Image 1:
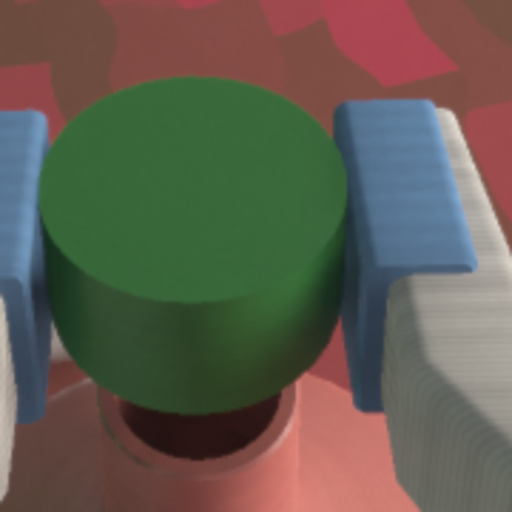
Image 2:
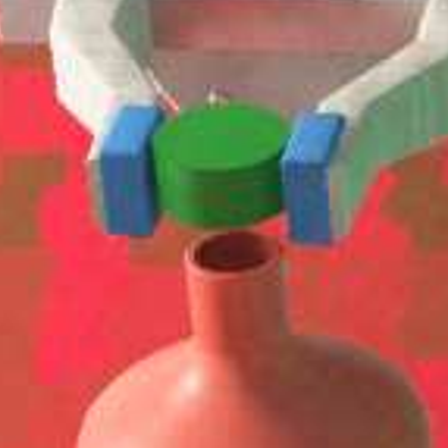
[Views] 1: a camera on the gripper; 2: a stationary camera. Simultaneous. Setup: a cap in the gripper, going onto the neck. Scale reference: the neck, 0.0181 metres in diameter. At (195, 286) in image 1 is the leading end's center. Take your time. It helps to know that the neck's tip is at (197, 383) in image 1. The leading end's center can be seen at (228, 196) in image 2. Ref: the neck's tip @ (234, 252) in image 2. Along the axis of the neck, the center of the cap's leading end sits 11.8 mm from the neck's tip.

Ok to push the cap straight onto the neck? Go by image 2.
Yes. It's lined up and straight, so slide it straight on.
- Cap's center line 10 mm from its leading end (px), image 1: (192, 200)
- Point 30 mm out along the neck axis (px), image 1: (191, 126)
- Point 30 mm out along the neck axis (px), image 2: (218, 106)
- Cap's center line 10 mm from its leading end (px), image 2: (222, 148)
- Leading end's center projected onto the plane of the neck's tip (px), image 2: (234, 253)
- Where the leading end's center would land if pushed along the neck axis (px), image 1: (197, 379)
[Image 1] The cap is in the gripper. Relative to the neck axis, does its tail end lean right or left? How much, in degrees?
0°
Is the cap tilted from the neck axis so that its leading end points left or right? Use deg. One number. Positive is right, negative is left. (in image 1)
0
